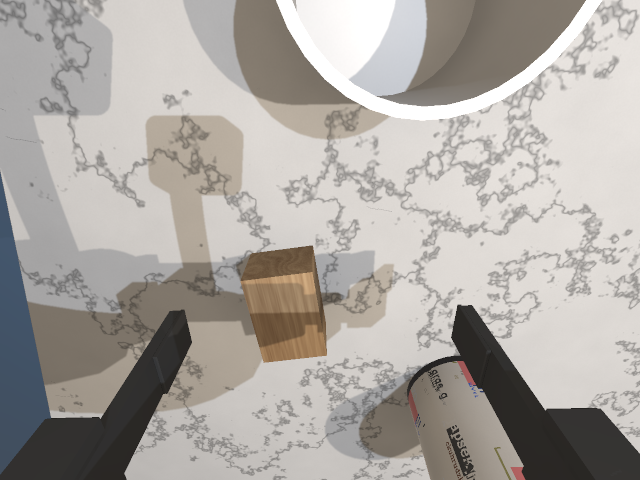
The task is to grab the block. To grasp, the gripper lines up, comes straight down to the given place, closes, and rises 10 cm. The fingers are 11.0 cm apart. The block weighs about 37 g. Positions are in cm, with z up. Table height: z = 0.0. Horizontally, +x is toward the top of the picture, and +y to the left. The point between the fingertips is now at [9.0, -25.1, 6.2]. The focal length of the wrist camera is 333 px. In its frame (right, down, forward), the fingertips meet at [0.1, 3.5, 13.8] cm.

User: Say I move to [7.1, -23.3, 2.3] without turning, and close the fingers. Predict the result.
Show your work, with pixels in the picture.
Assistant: Open fingertips: [186, 305] and [387, 302]
Their height above the table: 2.3 cm
Way in: clear.
The fingers overlap it by 0.7 cm from their tips.
Width at the pads: 3.8 cm
Once gripped, the pads press on it about 5° from head-on.
Weight: about 37 g
Center of mass: [288, 303], 0.6 cm horizontally from the middle of where it's gripped
The pads can hold that.
Answer: It's held firmly, and lifts cleanly.

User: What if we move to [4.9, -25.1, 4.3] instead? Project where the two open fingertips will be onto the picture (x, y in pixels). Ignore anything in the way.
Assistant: [214, 364] and [426, 360]

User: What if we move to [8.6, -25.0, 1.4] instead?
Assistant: [219, 273] and [419, 270]
